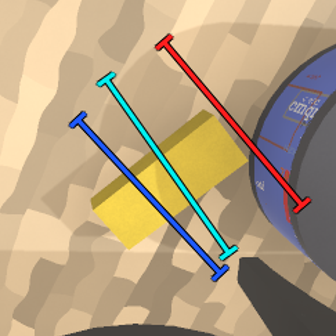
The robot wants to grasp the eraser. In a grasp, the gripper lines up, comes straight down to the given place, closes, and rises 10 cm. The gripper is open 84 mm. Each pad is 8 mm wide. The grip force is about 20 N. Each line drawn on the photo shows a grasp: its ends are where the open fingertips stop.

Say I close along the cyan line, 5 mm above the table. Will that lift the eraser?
Yes.
